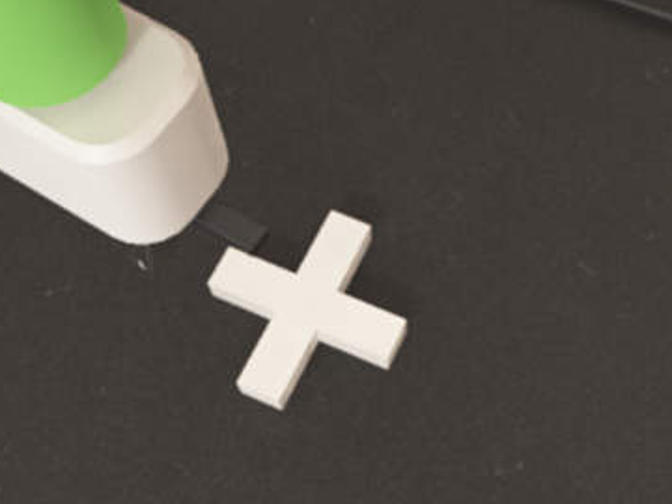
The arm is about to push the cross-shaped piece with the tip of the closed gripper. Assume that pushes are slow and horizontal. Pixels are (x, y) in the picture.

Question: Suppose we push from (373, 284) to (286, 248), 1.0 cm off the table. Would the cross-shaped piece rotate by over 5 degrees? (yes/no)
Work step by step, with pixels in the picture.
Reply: In the picture, it goes mostly left.
The center of mass is at (307, 307).
The push's line passes above the center of mass.
Pushing left, above the center of mass, turns it counterclockwise.
Answer: yes
